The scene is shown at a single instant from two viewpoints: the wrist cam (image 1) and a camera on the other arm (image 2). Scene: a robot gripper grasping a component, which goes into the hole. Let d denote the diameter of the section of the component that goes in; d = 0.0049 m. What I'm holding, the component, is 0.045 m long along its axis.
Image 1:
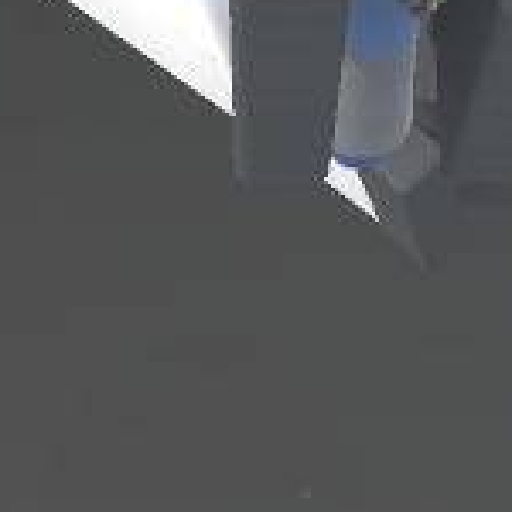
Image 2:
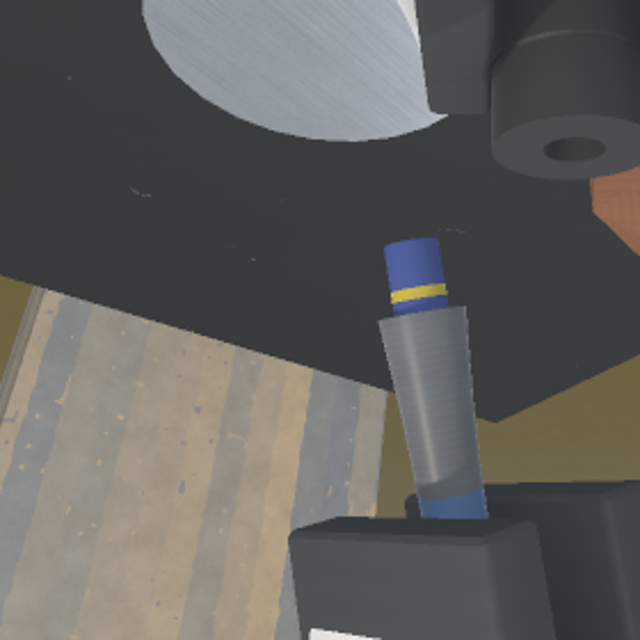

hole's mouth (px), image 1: (458, 27)
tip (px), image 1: (356, 142)
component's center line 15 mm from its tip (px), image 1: (369, 62)
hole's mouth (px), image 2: (574, 149)
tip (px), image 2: (410, 242)
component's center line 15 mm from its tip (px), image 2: (437, 410)
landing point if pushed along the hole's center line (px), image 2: (412, 169)
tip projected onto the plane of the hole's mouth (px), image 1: (373, 176)
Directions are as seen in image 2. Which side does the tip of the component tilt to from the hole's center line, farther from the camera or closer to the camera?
closer
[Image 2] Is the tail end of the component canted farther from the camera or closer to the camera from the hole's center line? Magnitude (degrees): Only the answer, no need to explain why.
12° farther
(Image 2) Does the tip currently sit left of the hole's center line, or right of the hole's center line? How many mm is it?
15 mm left
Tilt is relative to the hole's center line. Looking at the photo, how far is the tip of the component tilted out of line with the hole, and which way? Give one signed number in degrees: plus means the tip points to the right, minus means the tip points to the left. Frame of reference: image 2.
-10°
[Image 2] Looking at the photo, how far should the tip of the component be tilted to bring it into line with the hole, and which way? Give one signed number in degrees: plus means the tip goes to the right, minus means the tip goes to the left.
10°
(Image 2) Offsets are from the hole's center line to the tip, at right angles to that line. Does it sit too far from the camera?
Yes.
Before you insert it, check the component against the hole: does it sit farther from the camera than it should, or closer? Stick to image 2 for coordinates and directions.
Farther
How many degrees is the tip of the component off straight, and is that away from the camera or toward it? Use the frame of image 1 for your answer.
7°, away from the camera
